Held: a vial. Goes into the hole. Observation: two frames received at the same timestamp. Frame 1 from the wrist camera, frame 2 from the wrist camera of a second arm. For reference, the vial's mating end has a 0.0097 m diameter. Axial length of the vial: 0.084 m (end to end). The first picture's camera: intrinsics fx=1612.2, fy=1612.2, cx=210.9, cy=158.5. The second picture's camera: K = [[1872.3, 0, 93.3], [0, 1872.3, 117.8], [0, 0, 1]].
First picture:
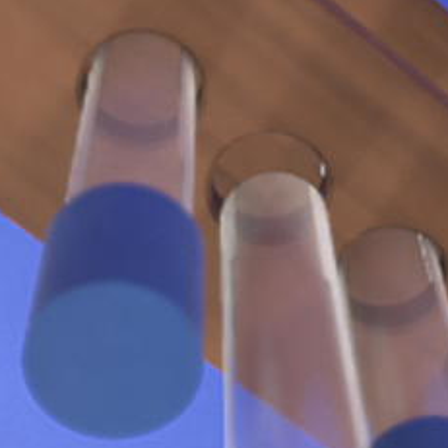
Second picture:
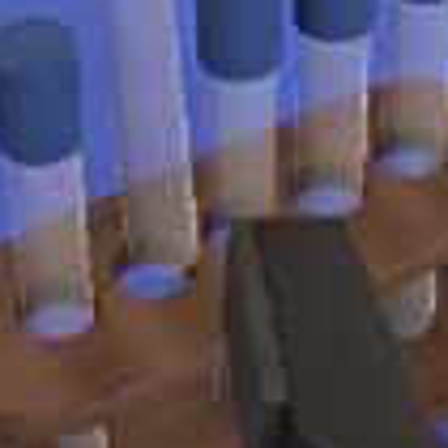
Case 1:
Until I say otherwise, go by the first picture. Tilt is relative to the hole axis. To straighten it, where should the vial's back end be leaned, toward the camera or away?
It should be leaned away from the camera.

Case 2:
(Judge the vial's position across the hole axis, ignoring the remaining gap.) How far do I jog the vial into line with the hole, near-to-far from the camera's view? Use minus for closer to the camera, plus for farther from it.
-1.9 mm

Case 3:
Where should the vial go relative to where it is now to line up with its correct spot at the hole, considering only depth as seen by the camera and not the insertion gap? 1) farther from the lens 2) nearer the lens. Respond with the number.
2

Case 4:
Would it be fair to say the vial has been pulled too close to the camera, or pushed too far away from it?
pushed
